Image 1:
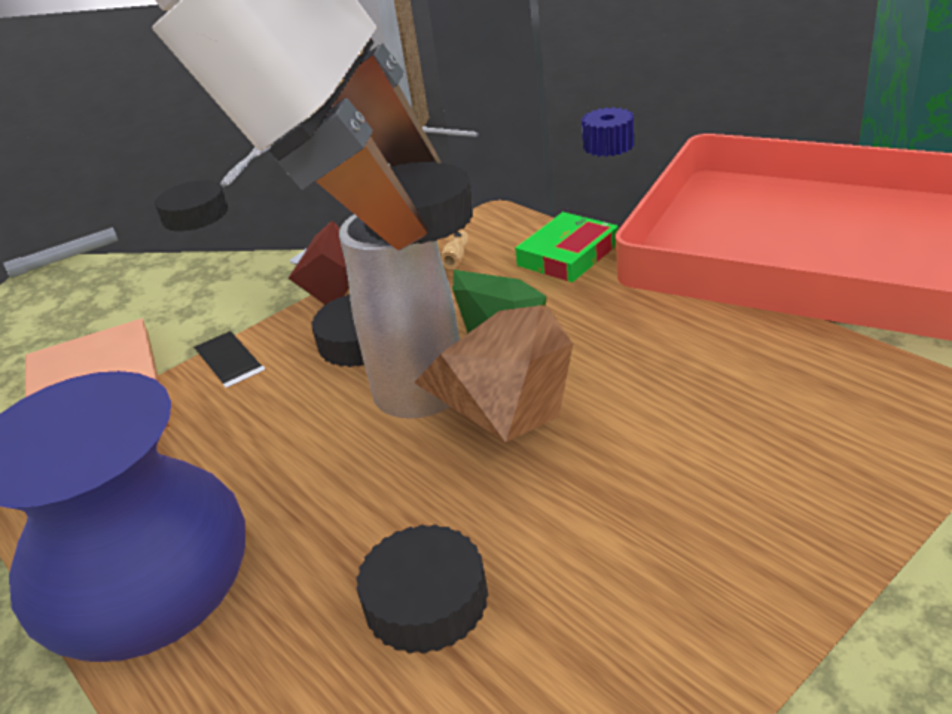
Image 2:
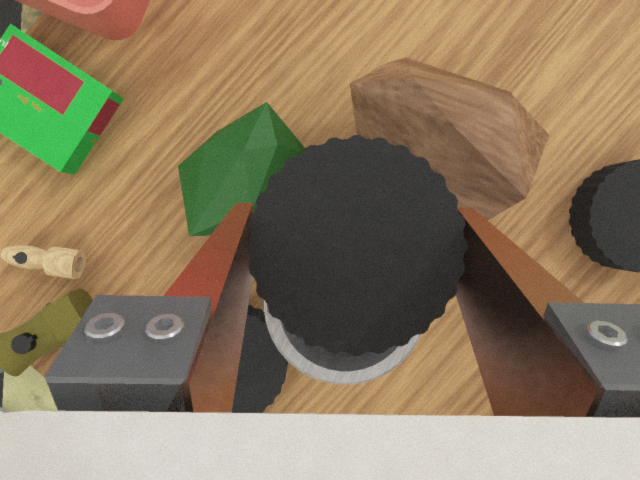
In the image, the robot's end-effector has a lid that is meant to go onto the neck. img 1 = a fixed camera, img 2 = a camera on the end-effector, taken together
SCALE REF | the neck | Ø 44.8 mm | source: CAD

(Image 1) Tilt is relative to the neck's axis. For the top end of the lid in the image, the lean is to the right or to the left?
right

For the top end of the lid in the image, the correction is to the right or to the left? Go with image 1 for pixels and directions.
left

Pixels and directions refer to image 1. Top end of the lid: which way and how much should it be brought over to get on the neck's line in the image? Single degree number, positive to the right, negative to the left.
-2°

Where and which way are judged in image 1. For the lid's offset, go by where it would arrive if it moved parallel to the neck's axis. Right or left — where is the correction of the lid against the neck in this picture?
Left

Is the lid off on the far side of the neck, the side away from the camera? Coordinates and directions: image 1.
No

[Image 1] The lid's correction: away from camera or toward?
Away from the camera.
